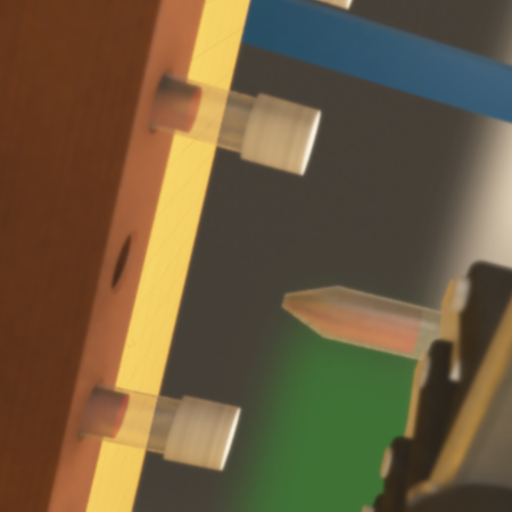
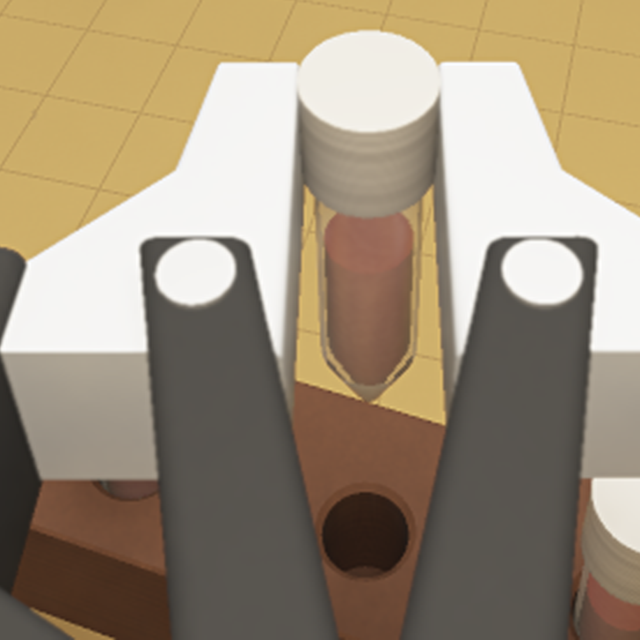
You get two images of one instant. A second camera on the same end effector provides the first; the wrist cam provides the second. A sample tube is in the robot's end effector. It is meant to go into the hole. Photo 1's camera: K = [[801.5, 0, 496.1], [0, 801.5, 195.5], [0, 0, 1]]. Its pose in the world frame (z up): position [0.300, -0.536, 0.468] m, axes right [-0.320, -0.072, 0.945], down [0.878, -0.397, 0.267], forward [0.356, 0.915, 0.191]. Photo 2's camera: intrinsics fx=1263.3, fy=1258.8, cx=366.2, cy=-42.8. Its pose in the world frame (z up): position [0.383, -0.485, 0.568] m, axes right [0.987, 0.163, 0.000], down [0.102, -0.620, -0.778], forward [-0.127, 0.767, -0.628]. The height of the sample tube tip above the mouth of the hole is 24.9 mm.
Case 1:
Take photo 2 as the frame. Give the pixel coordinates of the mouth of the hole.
(365, 530)
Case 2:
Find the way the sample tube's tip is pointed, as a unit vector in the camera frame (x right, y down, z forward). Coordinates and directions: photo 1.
[-0.95, -0.27, -0.19]
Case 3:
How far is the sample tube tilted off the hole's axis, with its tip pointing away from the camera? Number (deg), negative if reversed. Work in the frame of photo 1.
0
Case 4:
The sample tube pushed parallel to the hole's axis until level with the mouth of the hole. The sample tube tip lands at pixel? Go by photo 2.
(368, 525)
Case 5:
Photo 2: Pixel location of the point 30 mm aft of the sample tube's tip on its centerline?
(368, 171)
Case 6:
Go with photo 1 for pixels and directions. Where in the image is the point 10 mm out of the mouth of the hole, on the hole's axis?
(190, 277)
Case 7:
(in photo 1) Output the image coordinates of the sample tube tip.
(284, 300)
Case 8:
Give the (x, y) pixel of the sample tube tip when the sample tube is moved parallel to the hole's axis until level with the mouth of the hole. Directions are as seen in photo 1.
(125, 261)
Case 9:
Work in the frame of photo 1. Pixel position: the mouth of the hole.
(124, 261)
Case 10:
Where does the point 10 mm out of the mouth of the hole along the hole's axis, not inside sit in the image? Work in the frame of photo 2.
(365, 480)
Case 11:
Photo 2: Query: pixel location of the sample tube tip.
(369, 391)
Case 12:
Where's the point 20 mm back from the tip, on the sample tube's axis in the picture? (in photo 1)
(403, 329)
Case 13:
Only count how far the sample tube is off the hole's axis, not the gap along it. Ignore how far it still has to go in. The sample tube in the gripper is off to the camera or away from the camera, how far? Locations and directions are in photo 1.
Away from the camera, 0.6 mm.
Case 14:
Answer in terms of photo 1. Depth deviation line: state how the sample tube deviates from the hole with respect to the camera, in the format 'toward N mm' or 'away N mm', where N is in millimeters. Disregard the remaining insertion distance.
away 0.6 mm
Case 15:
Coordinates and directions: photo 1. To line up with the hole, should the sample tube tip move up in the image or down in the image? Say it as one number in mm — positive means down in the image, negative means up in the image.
0.1
